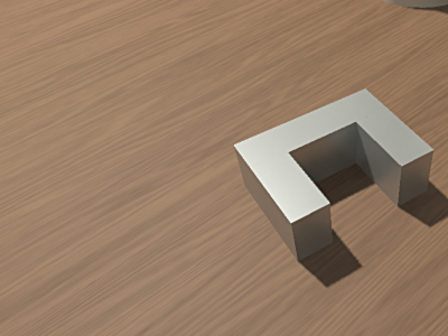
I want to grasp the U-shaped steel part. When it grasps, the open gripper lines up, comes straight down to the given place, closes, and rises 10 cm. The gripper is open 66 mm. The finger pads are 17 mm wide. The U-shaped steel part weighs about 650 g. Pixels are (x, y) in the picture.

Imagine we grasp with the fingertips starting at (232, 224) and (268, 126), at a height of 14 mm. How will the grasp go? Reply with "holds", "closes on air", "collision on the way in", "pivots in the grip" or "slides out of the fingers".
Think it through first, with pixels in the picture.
Way in: clear.
The fingers overlap it by 15 mm from their tips.
They meet a corner or a slope.
That's too steep for friction to hold.
Answer: slides out of the fingers
